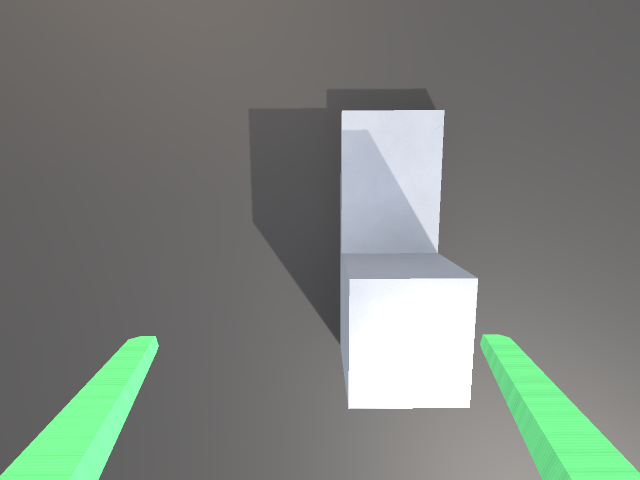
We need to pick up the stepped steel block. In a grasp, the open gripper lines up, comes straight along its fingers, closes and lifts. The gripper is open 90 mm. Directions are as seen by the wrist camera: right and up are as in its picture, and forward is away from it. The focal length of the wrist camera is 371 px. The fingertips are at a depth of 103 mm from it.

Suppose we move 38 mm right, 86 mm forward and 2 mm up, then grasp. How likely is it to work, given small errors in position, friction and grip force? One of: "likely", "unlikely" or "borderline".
borderline

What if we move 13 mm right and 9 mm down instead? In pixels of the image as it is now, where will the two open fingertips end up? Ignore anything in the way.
(203, 374) and (527, 372)

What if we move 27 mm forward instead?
(191, 319) and (447, 318)
